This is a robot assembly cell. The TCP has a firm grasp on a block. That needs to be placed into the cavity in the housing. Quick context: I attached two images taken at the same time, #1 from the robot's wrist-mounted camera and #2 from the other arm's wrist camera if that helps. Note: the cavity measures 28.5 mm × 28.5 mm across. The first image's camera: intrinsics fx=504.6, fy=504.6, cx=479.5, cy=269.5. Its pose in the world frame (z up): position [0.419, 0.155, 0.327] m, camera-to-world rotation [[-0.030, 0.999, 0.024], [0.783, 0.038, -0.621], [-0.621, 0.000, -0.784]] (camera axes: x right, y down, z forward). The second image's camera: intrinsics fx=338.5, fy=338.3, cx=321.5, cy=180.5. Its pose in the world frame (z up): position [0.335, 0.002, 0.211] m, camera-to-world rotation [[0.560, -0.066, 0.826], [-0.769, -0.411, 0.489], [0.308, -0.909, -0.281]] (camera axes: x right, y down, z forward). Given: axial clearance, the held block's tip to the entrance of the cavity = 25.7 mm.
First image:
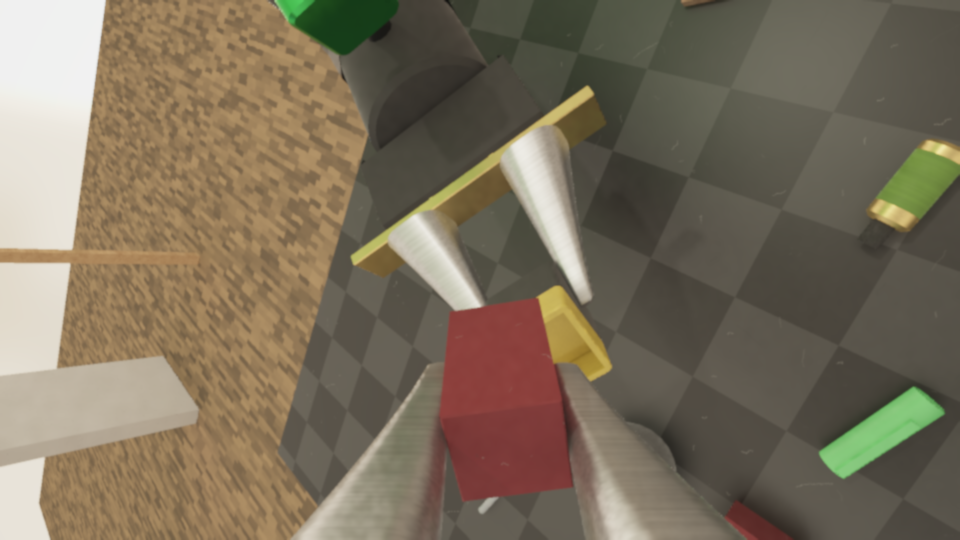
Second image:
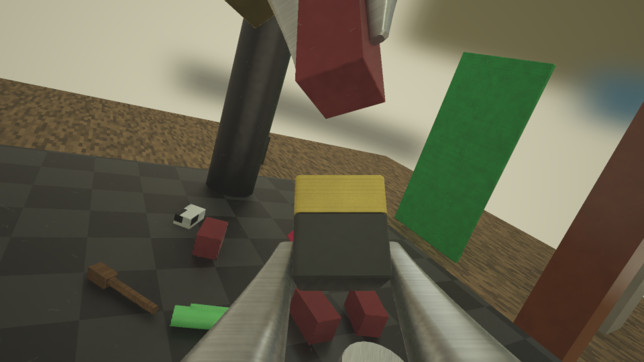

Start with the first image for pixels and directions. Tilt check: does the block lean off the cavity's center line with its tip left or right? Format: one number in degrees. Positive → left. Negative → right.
0.0
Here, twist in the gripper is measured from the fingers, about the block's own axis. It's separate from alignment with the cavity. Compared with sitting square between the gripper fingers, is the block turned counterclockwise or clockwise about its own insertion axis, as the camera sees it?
Counterclockwise
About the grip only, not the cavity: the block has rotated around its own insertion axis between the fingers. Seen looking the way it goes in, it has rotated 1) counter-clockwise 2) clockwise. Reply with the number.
1
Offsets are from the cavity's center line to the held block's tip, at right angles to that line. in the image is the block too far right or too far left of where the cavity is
too far left
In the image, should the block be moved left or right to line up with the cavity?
Right
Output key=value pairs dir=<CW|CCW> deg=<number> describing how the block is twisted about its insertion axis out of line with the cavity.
dir=CW deg=25.8
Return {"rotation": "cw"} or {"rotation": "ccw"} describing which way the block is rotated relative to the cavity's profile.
{"rotation": "cw"}
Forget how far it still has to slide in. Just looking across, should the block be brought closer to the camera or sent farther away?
farther away
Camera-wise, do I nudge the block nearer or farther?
farther
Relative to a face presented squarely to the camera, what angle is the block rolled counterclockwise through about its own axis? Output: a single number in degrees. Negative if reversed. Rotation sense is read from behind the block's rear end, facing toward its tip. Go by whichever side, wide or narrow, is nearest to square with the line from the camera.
5.4
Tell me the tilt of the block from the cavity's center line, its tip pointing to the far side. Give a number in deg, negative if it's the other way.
0.0
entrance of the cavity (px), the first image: (550, 360)
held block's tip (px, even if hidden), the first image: (500, 341)
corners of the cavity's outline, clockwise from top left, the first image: (494, 353), (563, 312), (604, 367), (538, 404)
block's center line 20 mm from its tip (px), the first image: (504, 385)
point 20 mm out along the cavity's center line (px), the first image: (558, 397)
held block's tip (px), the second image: (342, 92)
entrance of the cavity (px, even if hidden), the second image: (337, 192)
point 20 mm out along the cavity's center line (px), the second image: (337, 150)
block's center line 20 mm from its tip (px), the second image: (340, 51)
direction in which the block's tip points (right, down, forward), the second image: [0.00, 0.91, -0.42]
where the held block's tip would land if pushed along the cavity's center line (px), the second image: (344, 154)
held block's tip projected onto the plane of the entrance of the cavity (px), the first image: (497, 298)
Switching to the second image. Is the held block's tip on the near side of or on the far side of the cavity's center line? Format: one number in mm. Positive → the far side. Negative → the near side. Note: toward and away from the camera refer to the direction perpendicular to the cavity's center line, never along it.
-31.7
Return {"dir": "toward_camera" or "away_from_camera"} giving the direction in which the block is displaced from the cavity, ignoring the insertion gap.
{"dir": "toward_camera"}
